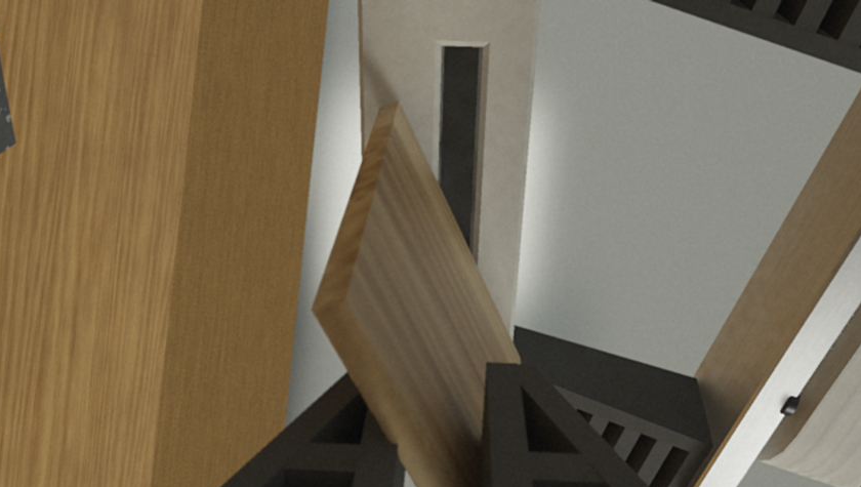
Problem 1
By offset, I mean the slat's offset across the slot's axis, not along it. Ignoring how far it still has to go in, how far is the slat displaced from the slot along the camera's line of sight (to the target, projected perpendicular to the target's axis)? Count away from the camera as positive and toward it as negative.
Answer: +3.9 mm
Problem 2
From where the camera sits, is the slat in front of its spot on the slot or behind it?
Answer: behind
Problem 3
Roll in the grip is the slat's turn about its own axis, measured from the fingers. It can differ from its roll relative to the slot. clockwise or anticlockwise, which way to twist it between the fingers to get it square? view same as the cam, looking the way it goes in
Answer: clockwise
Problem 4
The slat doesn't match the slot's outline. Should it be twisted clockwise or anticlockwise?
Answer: clockwise
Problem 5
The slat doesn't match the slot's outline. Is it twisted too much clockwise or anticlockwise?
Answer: anticlockwise
